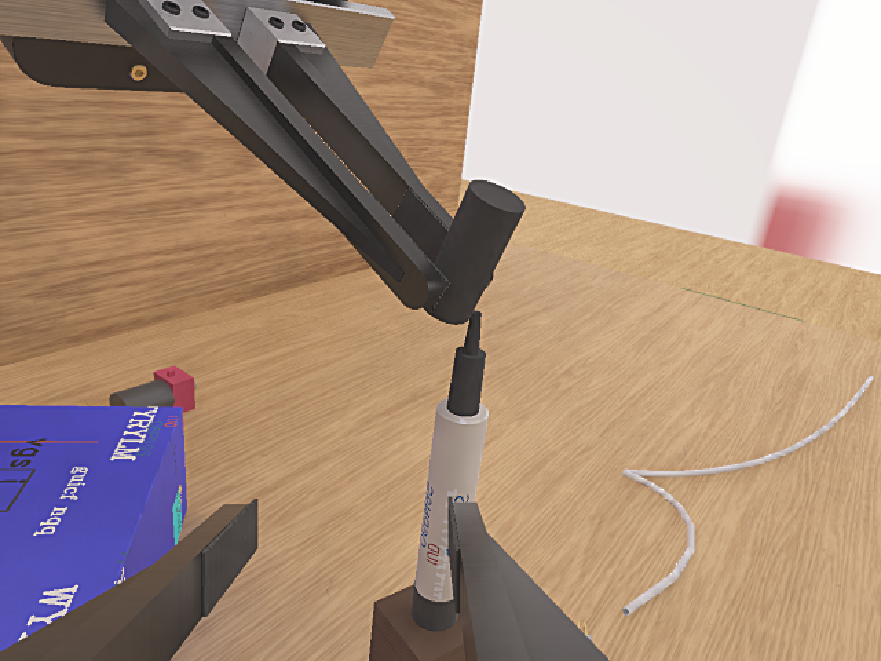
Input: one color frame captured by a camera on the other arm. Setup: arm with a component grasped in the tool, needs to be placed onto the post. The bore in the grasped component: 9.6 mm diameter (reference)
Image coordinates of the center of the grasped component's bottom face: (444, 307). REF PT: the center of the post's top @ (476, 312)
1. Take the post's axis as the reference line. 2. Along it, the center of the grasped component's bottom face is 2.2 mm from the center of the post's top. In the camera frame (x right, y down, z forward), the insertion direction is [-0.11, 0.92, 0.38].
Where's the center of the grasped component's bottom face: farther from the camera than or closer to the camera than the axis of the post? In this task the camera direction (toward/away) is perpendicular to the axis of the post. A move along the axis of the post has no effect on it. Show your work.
Leading end at (444, 307), post at (476, 312)
Gap along the axis ≈ 2.2 mm
Pushed straight on, it lands at (443, 316)
Its miss has a component of 8.5 px closer to the camera
Scale that way ≈ 1.48 px/mm
Offset = 8.5 / 1.48 = 5.7 mm
Final answer: Closer
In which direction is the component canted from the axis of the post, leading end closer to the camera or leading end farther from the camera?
Farther
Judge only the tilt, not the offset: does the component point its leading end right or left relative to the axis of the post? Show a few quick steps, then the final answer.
Leading end at (444, 307)
30 mm back along its center line: (497, 195)
If it were straight, that would be at (460, 178)
The difference has a component of 39.5 px right
At about 4.72 px/mm, that's 39.5 / 4.72 = 8.4 mm
Its upper end leans asin(8.4 / 30) = 16° that way, so its leading end points left
Final answer: Left
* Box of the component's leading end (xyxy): [418, 290, 469, 325]
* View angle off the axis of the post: 70 deg
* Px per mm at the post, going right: 4.1
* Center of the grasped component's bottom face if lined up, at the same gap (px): (477, 303)
